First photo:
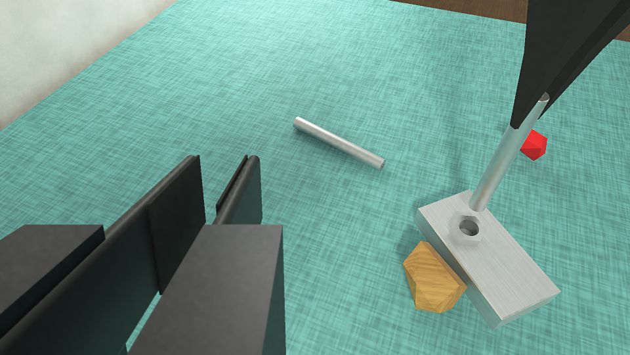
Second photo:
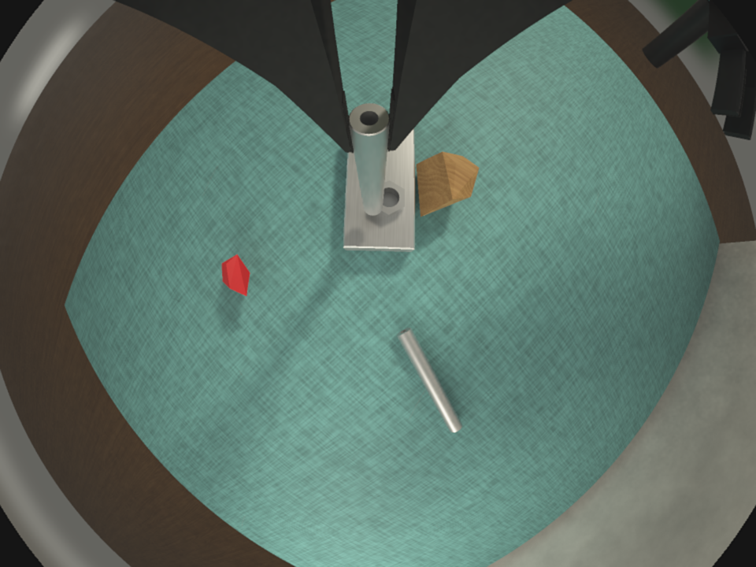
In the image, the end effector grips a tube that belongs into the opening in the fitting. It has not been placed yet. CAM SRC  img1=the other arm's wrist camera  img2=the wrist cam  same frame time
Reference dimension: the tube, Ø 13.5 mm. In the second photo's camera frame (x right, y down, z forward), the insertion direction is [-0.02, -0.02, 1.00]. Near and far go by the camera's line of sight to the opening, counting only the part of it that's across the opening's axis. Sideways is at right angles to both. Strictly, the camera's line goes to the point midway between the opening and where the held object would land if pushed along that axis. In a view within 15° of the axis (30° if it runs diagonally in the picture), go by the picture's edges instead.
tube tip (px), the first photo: [476, 205]
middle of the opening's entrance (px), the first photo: [469, 227]
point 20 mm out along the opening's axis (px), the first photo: [476, 213]
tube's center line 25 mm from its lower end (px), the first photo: [487, 185]
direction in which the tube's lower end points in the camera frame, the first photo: [-0.02, 0.65, 0.76]
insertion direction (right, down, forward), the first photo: [0.00, 0.65, 0.76]
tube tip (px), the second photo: [373, 206]
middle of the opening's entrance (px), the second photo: [389, 197]
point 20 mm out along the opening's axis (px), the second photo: [390, 188]
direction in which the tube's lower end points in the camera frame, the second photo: [-0.01, -0.01, 1.00]
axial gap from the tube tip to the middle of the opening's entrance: 10.9 mm
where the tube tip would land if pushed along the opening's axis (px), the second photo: [372, 210]
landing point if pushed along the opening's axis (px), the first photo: [472, 213]

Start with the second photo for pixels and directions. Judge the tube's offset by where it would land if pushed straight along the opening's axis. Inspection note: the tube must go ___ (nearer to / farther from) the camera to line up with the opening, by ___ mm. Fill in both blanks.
Farther from, 11.5 mm

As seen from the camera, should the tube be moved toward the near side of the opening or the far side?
far

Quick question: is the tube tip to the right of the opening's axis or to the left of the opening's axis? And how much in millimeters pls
10.7 mm left

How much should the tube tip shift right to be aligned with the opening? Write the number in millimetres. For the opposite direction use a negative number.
10.7
